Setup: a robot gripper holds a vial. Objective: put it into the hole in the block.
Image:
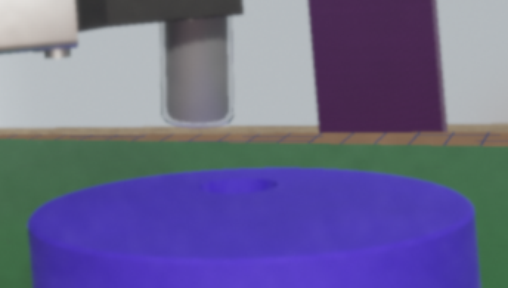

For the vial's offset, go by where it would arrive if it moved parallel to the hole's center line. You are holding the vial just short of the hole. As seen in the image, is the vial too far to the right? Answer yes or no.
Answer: No
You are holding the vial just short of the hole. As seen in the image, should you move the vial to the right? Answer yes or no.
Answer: Yes
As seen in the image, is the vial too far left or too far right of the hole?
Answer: Too far left
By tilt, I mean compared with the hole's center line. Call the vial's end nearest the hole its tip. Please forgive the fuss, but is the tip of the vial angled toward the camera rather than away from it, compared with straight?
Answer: No
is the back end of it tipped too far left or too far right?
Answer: right
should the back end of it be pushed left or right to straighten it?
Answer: left
